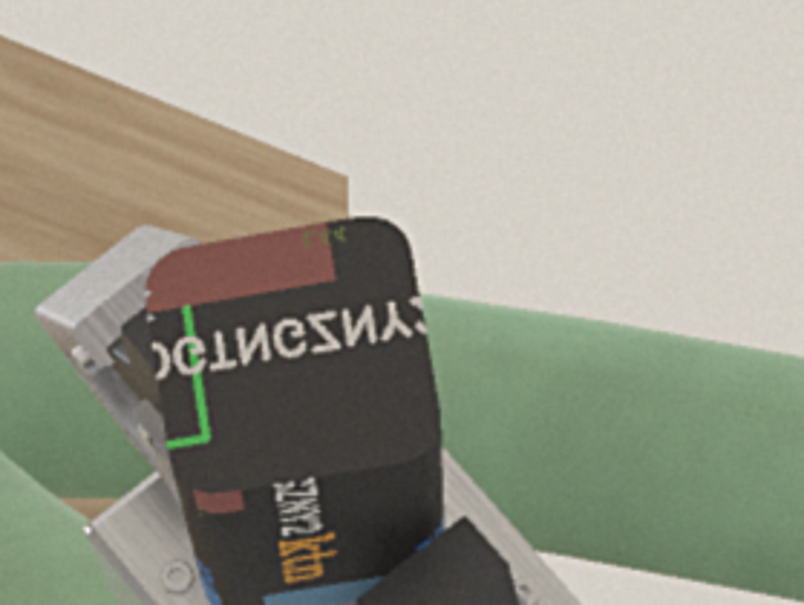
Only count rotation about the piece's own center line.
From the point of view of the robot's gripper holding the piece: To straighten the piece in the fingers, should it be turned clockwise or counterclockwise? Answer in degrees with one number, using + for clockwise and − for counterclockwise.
+30
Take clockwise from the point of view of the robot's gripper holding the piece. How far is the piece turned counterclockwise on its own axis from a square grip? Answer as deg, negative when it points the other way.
+30
